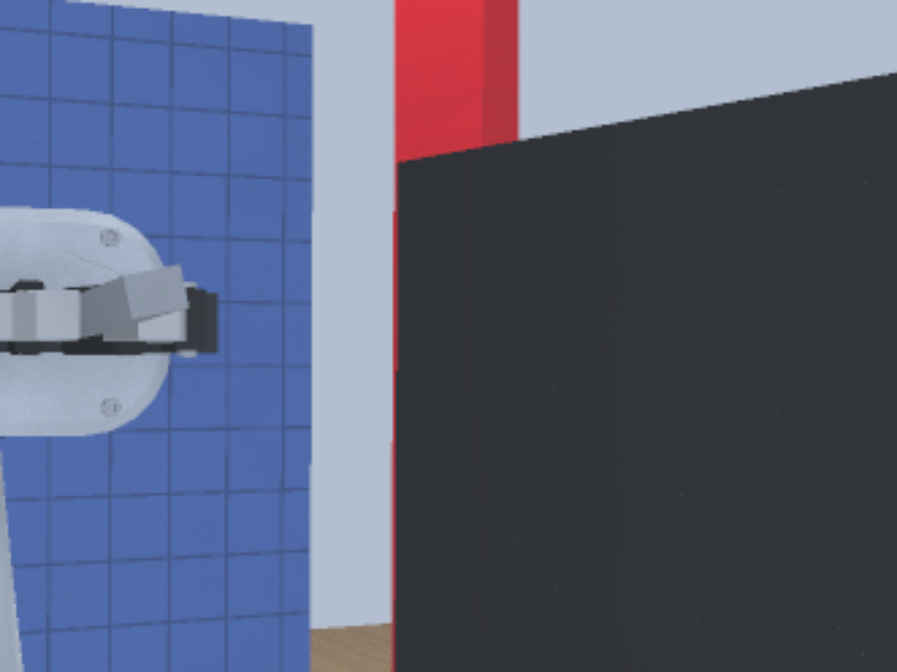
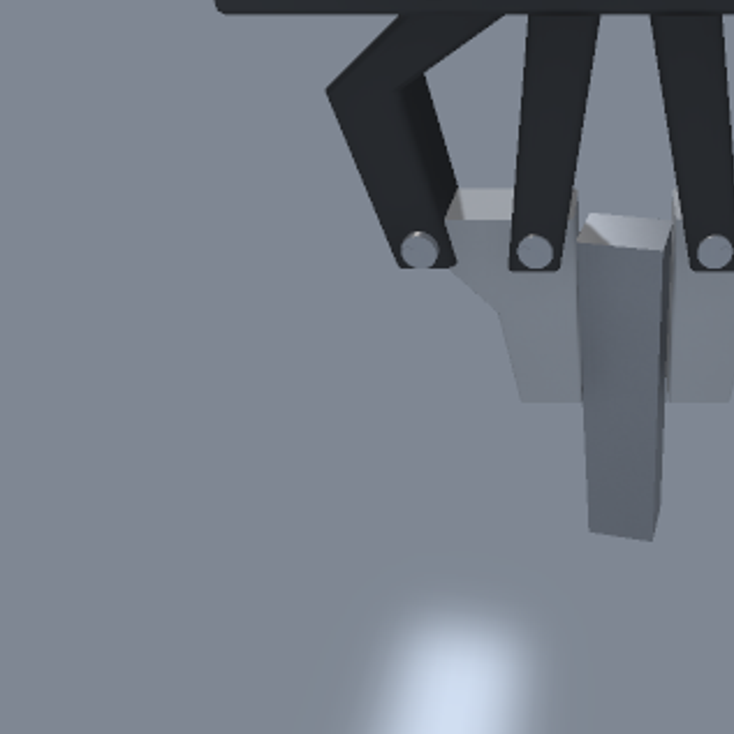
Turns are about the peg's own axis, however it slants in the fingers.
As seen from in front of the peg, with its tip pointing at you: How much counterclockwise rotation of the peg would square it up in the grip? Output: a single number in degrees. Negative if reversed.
-12

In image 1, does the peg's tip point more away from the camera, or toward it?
Toward

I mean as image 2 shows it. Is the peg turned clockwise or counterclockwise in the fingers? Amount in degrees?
Clockwise, 12°

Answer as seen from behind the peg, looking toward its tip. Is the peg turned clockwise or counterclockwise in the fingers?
Clockwise
